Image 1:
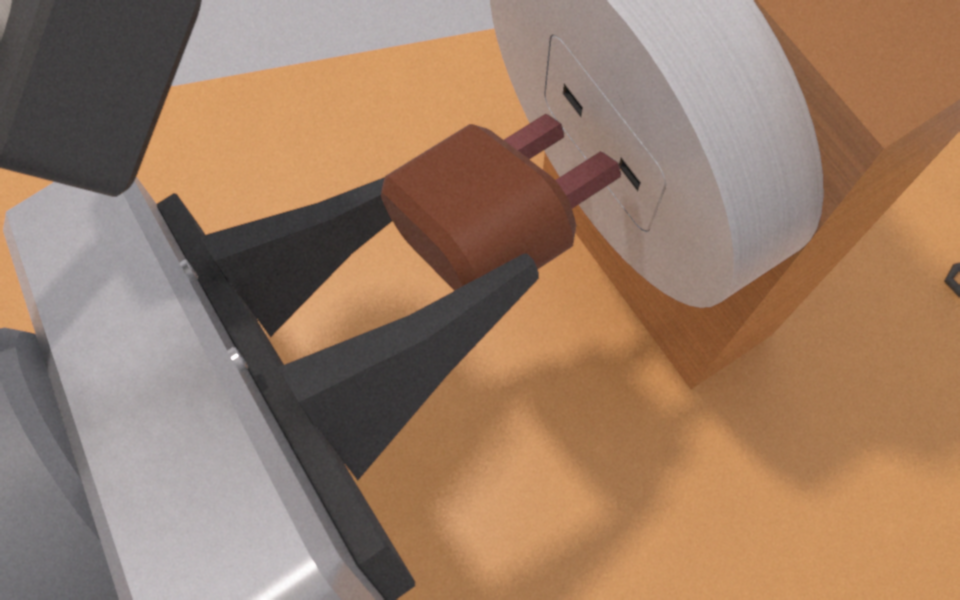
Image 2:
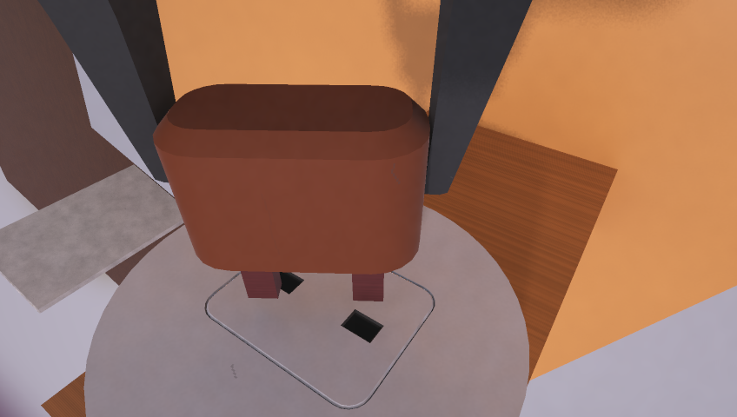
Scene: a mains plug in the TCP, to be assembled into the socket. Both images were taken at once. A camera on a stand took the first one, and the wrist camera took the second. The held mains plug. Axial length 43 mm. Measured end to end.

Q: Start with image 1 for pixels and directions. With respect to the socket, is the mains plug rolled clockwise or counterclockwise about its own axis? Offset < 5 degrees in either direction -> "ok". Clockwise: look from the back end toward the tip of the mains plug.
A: counterclockwise

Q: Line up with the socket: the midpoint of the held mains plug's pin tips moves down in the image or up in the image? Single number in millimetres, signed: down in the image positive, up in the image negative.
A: 1

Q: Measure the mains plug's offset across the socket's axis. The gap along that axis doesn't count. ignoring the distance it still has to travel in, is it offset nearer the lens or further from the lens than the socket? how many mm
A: nearer the lens, 1 mm

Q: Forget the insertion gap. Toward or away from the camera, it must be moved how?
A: Away from the camera

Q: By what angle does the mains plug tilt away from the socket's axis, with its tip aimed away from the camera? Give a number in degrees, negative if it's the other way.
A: 2

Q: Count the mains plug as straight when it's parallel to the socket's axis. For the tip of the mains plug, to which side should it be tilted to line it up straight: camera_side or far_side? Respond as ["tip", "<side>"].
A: ["tip", "camera_side"]
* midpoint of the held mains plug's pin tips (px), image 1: [583, 142]
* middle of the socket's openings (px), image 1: [600, 137]
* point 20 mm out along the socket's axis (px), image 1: [526, 182]
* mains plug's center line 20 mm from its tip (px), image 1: [510, 189]
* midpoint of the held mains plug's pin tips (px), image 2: [316, 293]
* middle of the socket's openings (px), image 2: [321, 301]
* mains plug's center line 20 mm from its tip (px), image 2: [307, 223]
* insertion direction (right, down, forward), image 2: [-0.03, 0.77, 0.64]
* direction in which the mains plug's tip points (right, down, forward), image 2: [0.01, 0.76, 0.65]
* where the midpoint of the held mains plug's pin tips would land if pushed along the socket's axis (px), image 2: [317, 307]
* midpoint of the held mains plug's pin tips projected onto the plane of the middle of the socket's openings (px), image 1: [600, 132]
